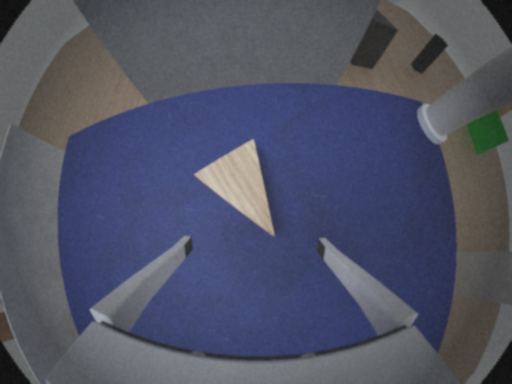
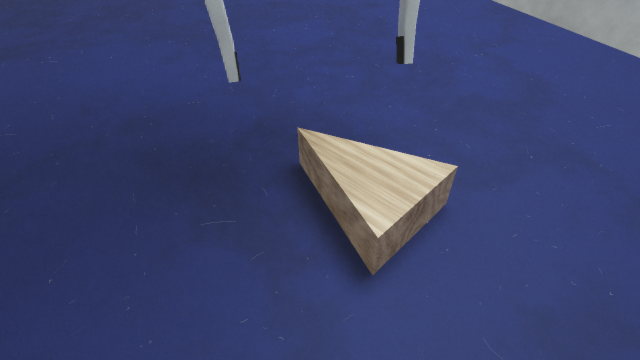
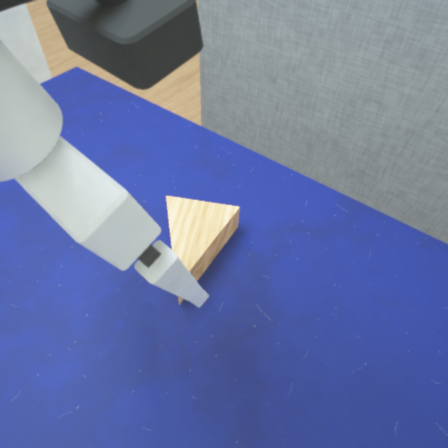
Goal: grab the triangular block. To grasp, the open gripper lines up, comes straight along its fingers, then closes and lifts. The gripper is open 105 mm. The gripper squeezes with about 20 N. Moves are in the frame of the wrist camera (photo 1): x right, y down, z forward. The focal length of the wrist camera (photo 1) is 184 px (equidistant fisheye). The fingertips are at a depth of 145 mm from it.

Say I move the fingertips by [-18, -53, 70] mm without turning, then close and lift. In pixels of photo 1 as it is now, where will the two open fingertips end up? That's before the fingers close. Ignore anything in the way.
[196, 183] and [284, 184]

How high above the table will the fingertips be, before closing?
8 mm

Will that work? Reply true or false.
true

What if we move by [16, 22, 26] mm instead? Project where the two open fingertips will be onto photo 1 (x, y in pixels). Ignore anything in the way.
[217, 257] and [322, 257]

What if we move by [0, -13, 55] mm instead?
[208, 218] and [302, 220]

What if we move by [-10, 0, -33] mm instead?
[164, 253] and [318, 258]

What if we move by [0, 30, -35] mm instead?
[180, 294] and [328, 296]
